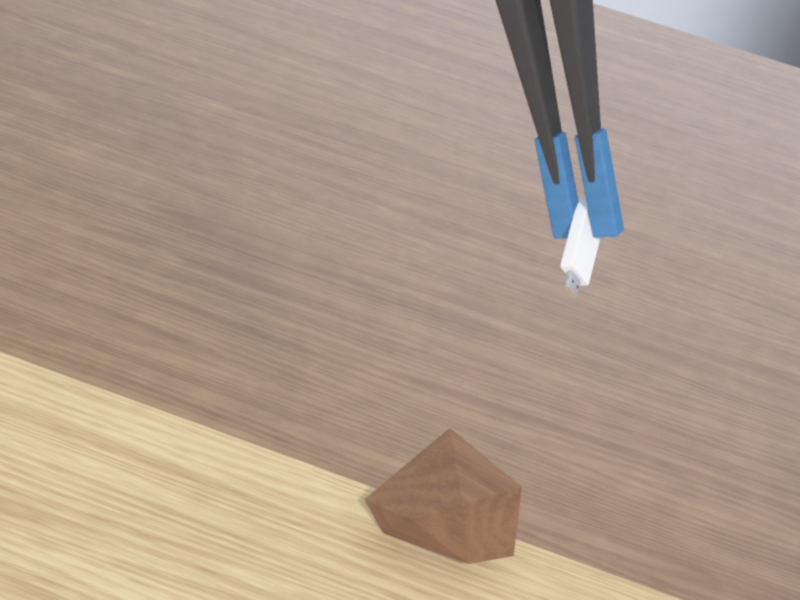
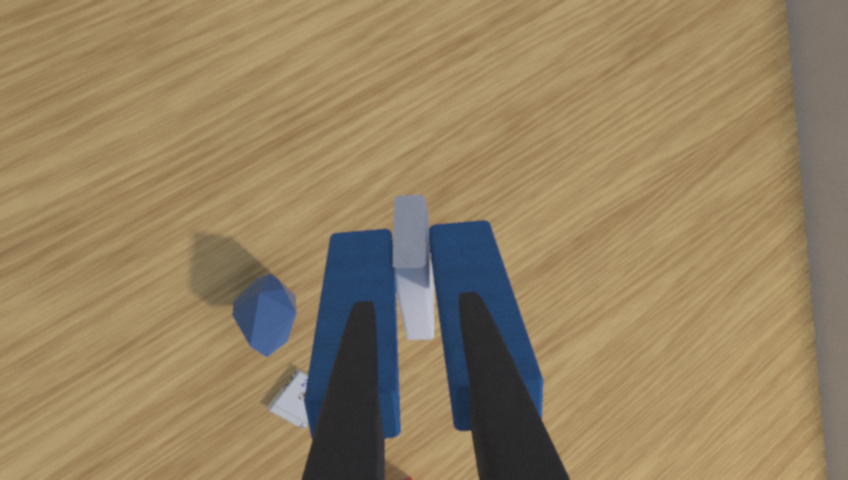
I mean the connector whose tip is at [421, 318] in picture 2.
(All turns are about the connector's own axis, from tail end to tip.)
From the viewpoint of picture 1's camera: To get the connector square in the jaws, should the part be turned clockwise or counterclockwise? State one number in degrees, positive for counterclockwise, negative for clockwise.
-4
